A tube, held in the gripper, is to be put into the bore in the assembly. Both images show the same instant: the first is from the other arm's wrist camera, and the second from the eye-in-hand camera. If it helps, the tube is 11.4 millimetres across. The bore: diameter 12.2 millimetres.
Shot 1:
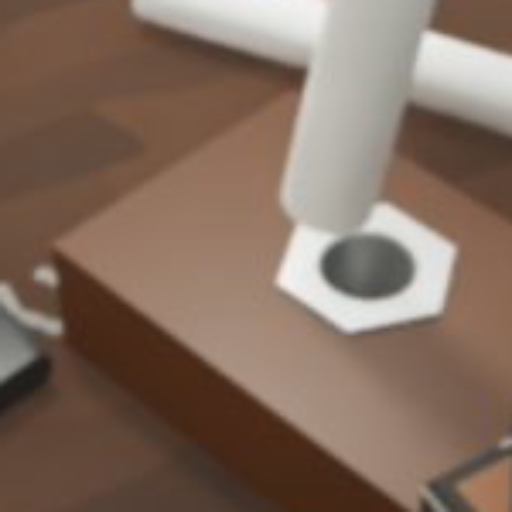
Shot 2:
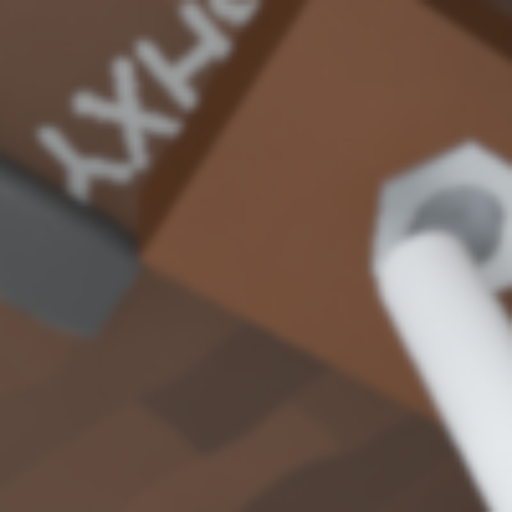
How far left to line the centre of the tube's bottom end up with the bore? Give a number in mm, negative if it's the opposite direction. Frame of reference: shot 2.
-5.2
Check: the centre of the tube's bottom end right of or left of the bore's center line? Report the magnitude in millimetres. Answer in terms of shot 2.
Left, 5.2 mm
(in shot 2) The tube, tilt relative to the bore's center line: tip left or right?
Left
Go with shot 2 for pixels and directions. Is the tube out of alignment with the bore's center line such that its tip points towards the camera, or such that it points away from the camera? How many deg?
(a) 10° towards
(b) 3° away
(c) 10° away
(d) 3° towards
d
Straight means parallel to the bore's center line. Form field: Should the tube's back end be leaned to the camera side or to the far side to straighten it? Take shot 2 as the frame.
The back end should be leaned 3° to the camera side.
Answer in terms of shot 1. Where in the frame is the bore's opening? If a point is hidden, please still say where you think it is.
[367, 264]
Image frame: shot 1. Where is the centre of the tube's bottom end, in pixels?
[327, 201]
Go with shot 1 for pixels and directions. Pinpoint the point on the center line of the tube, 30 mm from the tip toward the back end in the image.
[378, 7]
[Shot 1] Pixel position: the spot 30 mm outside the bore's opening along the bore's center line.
[381, 75]
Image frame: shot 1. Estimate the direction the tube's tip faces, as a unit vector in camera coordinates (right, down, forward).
[-0.18, 0.67, 0.72]
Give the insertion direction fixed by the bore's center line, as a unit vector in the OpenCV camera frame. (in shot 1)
[-0.02, 0.70, 0.71]
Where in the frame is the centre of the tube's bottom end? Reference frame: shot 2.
[425, 275]
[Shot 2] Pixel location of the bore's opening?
[457, 233]
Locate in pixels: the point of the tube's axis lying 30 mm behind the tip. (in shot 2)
[503, 415]
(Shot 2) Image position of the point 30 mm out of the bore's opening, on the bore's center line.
[496, 364]
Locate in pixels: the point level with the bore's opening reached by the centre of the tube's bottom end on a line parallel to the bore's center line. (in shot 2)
[415, 235]
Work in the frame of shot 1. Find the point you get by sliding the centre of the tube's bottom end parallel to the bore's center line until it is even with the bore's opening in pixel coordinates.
[325, 259]
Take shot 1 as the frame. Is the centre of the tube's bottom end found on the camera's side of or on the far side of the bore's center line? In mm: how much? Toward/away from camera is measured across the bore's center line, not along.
Far side, 0.5 mm
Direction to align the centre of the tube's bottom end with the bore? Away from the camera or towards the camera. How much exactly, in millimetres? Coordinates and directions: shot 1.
Towards, 0.5 mm
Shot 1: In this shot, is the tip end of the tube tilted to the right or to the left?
It's tilted to the left.
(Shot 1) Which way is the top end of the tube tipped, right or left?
It's tipped right.
